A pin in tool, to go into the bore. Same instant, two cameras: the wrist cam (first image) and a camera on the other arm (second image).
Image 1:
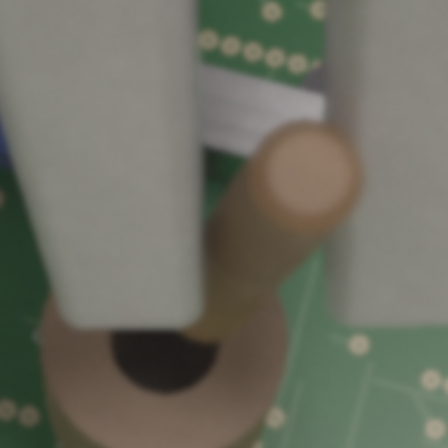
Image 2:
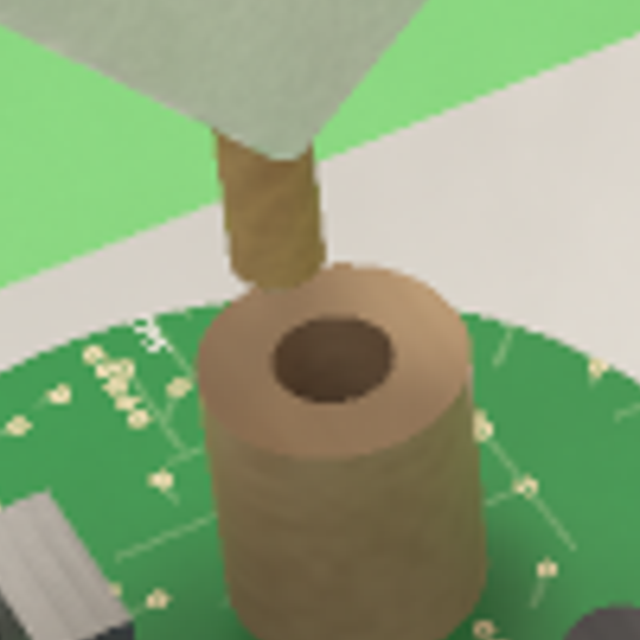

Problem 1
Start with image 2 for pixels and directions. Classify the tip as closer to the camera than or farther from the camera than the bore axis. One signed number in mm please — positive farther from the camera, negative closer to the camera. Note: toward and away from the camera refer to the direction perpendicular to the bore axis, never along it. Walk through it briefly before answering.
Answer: Tip at [279, 269], bore at [333, 359]
Gap along the axis ≈ 5.4 mm
Pushed straight in, it lands at [289, 350]
Its miss has a component of 13.8 px farther from the camera
Scale that way ≈ 14.59 px/mm
Offset = 13.8 / 14.59 = 0.9 mm
=> 0.9
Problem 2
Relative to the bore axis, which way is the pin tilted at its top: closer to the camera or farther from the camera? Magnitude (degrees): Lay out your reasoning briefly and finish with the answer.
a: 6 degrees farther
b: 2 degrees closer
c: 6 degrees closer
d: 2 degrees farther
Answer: If it were straight, the pin would be seen about 46° from end-on
It's seen about 52° from end-on
Its top leans 52 - 46 = 6° farther from the camera, so its tip points closer to the camera
=> a
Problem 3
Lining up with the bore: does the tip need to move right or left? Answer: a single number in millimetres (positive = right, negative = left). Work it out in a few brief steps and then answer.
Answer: Tip at [279, 269], bore at [333, 359]
Gap along the axis ≈ 5.4 mm
Pushed straight in, it lands at [289, 350]
Its miss has a component of 42.7 px left
Scale that way ≈ 20.85 px/mm
Offset = 42.7 / 20.85 = 2.0 mm
=> 2.0
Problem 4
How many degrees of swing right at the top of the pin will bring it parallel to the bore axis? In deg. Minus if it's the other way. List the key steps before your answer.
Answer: Tip at [279, 269]
10 mm back along its center line: [258, 98]
If it were straight, that would be at [260, 112]
The difference has a component of 0.0 px right
At about 21.94 px/mm, that's 0.0 / 21.94 = 0.0 mm
Its top leans asin(0.0 / 10) = 0° that way
=> 0
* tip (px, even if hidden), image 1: [206, 299]
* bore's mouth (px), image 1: [165, 340]
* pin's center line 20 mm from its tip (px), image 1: [261, 231]
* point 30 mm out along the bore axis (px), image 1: [182, 198]
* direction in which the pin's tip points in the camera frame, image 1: [-0.14, 0.14, 0.98]
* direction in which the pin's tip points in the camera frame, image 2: [0.03, 0.78, 0.62]
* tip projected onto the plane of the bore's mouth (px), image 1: [202, 320]
